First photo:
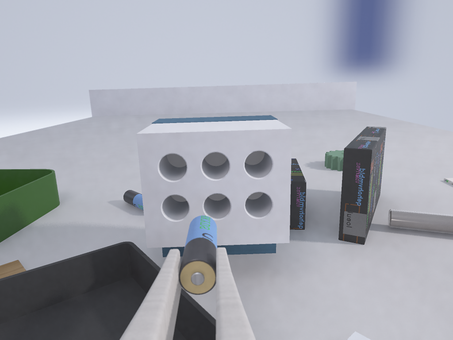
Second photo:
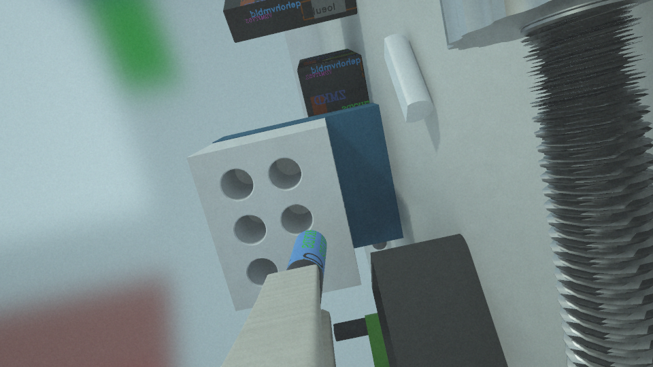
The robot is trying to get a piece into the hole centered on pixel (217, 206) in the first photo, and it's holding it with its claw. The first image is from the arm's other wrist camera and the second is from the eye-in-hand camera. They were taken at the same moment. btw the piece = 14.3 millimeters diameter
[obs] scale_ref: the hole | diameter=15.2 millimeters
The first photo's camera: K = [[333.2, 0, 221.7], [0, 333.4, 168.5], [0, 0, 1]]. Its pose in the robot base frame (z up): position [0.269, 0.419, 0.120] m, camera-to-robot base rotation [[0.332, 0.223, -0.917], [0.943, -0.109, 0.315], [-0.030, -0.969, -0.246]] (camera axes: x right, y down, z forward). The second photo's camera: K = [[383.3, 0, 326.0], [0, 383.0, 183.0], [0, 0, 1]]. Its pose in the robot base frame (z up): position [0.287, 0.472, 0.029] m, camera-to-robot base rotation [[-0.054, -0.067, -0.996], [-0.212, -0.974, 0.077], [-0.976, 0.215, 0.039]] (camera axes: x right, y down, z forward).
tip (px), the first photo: [203, 228]
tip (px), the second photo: [310, 244]
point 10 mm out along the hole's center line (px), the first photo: [217, 213]
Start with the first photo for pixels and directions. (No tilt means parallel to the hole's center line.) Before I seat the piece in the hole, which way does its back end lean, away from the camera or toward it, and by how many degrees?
Toward the camera, by 3.5 degrees.
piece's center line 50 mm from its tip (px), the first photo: [197, 277]
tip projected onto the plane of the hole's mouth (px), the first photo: [204, 216]
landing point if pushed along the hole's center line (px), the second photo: [311, 231]
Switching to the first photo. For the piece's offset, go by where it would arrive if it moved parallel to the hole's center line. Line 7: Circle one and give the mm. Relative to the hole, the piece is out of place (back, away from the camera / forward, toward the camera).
Back, away from the camera, 6.2 mm
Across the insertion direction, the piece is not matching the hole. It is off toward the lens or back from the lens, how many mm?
Back from the lens, 6.2 mm.
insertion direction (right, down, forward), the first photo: [-0.02, -0.25, 0.97]
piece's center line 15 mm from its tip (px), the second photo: [307, 259]
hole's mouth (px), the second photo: [296, 219]
